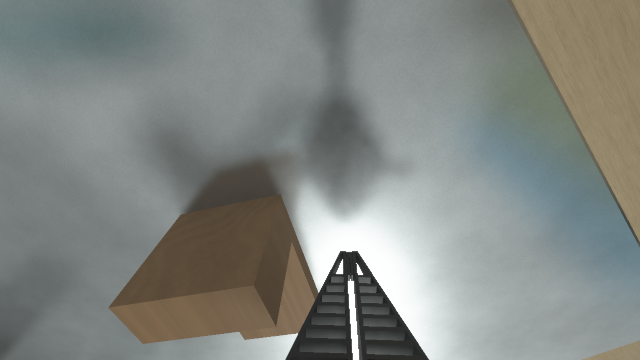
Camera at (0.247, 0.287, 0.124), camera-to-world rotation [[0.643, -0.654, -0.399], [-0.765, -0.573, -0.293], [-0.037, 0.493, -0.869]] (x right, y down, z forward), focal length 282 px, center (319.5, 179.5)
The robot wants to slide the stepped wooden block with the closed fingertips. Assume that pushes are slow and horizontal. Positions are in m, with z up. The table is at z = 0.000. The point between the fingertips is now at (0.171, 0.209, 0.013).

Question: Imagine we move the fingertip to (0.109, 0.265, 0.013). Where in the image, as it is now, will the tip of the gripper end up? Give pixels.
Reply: (198, 266)

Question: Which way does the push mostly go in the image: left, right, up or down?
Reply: left

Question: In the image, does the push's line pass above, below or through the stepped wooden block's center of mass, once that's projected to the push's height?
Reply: Through it

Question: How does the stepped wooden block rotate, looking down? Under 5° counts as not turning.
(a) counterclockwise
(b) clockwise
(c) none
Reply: c
